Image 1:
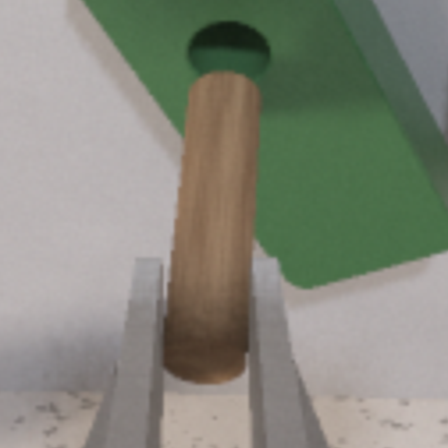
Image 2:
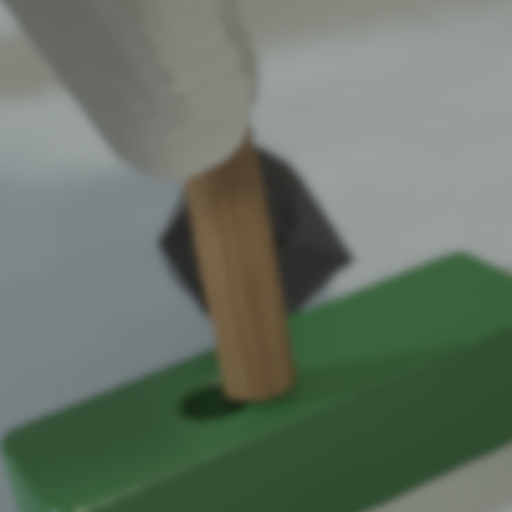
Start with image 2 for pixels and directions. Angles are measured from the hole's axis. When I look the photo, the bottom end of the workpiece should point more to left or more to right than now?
right
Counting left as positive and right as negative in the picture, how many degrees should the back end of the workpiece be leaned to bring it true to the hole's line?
2°
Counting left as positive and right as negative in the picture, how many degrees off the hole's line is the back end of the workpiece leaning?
-2°
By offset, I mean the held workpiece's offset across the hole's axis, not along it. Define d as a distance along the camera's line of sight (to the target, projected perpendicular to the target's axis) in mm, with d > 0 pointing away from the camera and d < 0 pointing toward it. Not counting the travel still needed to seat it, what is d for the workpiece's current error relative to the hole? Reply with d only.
-2
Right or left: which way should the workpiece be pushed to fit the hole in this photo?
It should be pushed to the left.
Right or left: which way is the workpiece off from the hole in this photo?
It's off to the right.
